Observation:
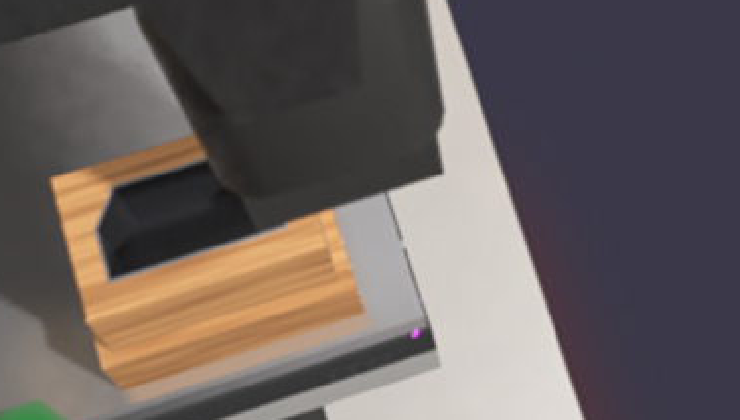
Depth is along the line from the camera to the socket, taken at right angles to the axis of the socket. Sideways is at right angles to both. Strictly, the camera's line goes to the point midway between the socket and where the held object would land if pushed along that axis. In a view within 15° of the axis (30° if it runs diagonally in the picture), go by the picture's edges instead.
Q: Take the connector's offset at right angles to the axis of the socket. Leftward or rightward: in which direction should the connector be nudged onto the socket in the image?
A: Leftward

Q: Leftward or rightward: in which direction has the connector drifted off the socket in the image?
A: Rightward

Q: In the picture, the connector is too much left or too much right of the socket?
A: Too much right

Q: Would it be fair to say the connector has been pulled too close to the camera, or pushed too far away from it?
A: pulled

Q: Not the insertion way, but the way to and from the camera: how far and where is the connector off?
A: 11.1 mm too close to the camera
